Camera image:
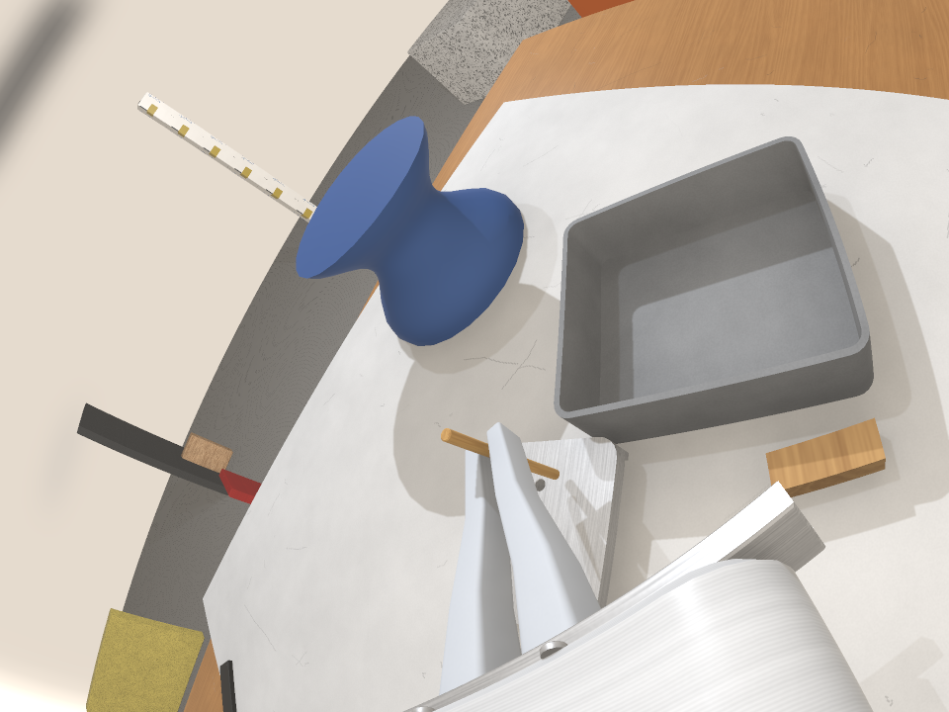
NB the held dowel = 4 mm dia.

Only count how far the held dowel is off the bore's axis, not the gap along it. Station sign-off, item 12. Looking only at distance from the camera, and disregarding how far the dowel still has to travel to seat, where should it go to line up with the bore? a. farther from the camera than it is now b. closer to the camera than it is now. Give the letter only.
a
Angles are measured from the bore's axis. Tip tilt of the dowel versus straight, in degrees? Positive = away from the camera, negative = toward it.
+4.7°
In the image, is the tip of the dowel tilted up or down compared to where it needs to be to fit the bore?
up
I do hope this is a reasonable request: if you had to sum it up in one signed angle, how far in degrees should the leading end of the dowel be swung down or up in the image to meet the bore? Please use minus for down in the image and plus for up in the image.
-3.4°
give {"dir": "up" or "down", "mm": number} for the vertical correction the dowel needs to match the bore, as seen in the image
{"dir": "down", "mm": 6.1}
